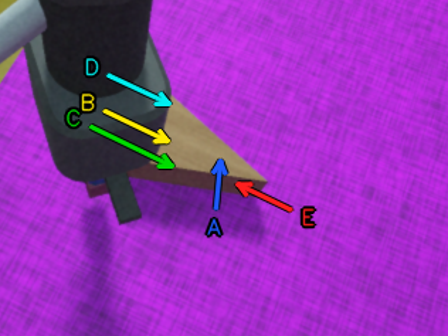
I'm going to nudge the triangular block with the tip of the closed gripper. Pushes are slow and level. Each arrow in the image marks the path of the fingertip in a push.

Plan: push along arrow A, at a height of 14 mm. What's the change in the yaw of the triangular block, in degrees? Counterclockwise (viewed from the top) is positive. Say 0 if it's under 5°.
29
